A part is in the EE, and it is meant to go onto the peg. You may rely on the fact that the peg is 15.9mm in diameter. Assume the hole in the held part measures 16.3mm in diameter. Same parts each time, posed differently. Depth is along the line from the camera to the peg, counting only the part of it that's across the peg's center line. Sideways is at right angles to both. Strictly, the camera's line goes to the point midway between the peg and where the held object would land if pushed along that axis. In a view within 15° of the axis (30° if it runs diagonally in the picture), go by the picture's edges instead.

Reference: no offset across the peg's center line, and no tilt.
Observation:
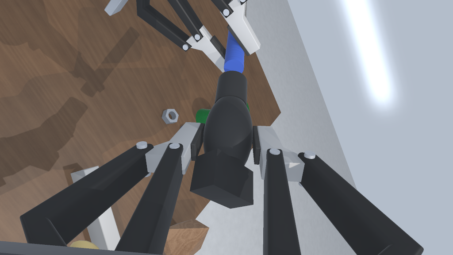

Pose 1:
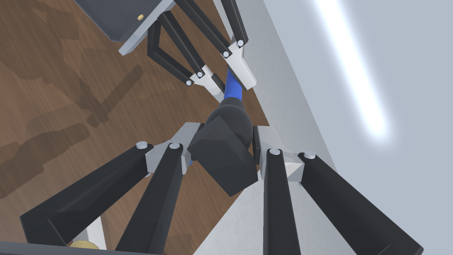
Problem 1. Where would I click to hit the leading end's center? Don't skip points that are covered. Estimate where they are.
(231, 110)
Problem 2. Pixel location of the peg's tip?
(232, 101)
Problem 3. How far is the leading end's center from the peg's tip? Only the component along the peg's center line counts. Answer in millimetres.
14 mm

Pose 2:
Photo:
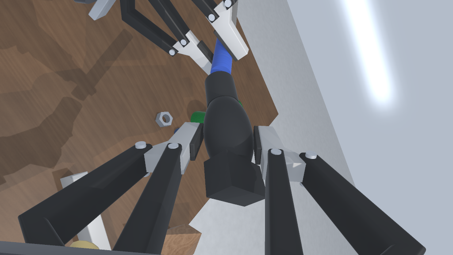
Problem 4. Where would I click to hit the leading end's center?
(219, 82)
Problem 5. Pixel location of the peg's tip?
(220, 74)
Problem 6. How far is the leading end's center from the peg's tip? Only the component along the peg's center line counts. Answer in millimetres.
10 mm

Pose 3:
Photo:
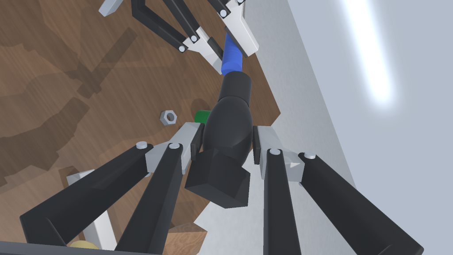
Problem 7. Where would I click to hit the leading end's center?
(237, 82)
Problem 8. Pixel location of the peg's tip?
(231, 70)
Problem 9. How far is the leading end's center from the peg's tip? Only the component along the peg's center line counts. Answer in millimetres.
12 mm

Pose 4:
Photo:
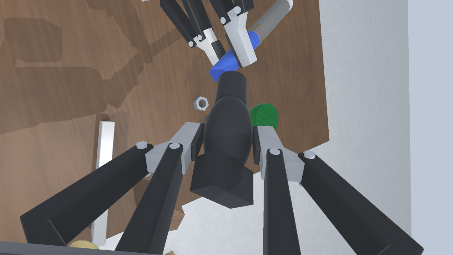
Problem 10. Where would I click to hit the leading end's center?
(232, 82)
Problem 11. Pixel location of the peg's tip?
(218, 75)
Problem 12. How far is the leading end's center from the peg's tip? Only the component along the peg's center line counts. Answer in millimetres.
5 mm

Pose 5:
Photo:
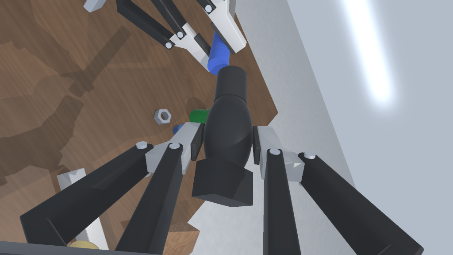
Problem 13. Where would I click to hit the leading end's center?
(232, 76)
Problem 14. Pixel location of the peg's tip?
(217, 67)
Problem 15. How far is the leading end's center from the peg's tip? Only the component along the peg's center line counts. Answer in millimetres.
11 mm

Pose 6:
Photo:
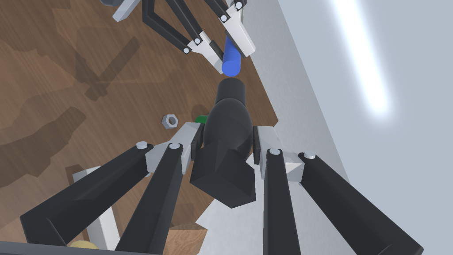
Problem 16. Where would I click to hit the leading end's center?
(231, 89)
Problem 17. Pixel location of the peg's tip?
(231, 68)
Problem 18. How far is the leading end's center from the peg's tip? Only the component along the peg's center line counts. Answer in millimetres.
28 mm

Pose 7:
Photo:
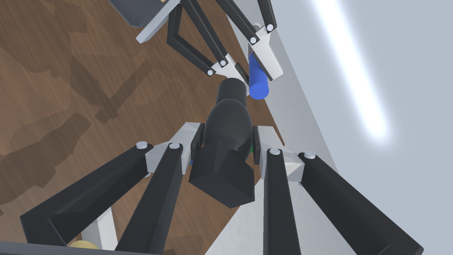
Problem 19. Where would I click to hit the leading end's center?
(232, 90)
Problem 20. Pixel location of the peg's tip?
(259, 91)
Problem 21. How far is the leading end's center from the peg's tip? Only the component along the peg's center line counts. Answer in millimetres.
8 mm
